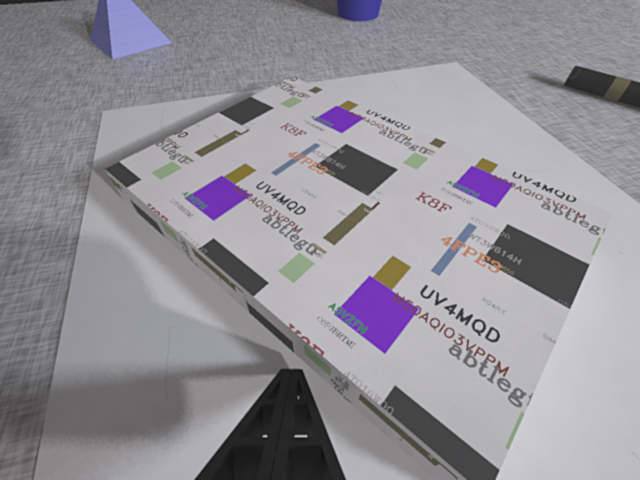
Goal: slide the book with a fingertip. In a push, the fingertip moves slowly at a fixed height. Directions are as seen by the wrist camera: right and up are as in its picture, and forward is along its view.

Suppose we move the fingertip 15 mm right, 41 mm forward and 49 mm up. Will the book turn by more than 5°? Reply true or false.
false

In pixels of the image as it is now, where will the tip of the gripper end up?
(327, 245)
